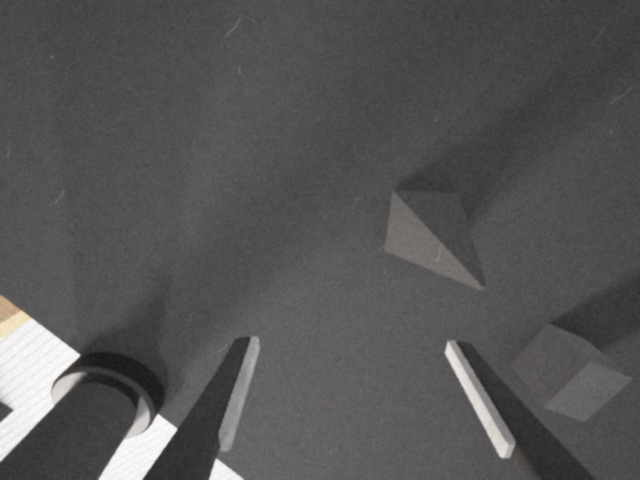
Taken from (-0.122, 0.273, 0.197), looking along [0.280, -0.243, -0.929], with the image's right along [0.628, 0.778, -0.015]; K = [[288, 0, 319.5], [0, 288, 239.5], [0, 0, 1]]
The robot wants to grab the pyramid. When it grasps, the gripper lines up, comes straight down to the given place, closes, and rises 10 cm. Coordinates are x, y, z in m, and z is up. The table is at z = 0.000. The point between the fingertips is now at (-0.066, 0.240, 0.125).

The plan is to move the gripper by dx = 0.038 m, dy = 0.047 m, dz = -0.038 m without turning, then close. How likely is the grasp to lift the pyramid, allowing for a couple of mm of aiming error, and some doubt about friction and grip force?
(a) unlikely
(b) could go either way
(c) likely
b

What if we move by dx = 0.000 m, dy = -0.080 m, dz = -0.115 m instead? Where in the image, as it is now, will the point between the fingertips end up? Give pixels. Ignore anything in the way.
(253, 288)

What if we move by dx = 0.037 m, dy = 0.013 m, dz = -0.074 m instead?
(396, 283)
